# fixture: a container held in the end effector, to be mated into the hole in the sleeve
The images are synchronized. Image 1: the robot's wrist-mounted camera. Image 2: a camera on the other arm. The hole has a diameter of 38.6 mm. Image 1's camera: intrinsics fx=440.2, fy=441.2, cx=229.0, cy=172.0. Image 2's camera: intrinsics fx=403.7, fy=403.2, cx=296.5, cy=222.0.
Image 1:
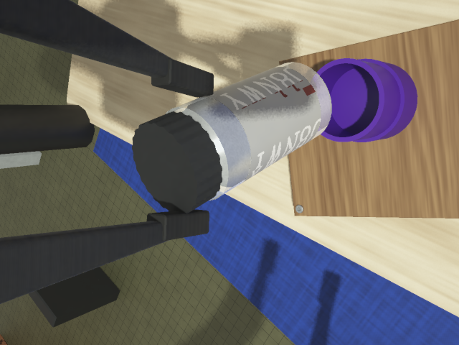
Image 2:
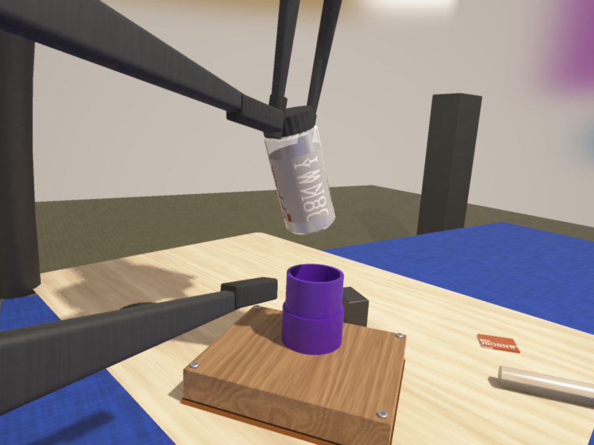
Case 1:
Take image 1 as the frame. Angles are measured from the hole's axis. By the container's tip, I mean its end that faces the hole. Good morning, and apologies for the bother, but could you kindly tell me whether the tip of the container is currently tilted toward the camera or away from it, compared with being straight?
Toward
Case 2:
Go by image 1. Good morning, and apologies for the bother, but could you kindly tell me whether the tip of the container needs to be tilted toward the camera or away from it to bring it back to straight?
Away
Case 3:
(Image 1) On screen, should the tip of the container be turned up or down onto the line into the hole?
down
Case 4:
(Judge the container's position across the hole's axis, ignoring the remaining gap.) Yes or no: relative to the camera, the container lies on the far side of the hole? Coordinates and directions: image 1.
Yes
